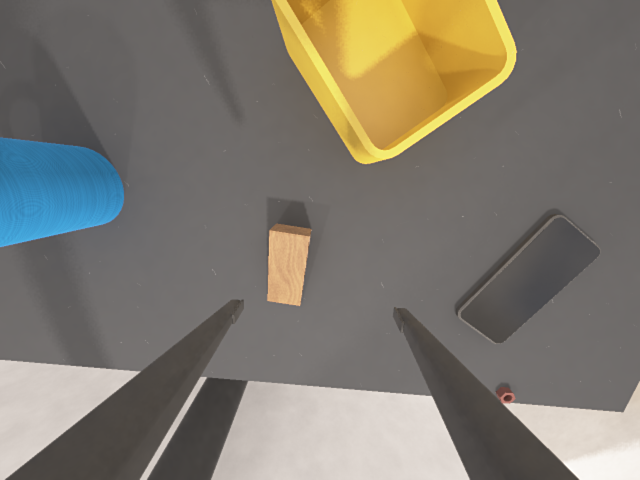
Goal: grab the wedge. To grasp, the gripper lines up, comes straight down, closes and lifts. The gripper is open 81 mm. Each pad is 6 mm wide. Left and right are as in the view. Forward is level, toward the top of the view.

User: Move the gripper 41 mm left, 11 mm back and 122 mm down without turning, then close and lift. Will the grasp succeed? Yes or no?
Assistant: Yes
